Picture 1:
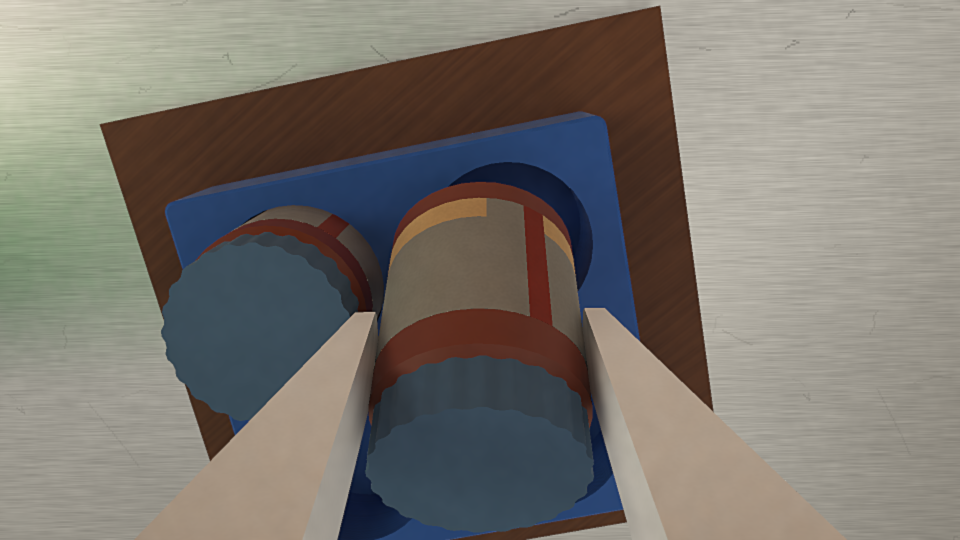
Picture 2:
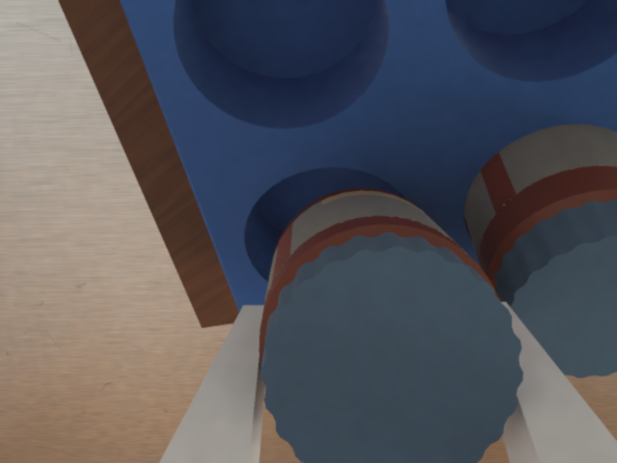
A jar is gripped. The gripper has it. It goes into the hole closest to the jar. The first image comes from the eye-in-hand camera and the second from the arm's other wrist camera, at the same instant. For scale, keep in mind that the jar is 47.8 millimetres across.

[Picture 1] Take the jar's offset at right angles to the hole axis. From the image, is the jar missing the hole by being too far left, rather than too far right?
Yes
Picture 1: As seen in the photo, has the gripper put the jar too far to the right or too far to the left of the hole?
It has put it too far to the left.
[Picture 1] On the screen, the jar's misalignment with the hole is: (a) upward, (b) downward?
(a) upward
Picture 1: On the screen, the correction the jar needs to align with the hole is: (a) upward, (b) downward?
(b) downward
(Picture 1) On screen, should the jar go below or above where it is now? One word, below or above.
below
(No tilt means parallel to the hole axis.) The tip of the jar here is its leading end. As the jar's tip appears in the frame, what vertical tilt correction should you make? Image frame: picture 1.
Tip tilted down
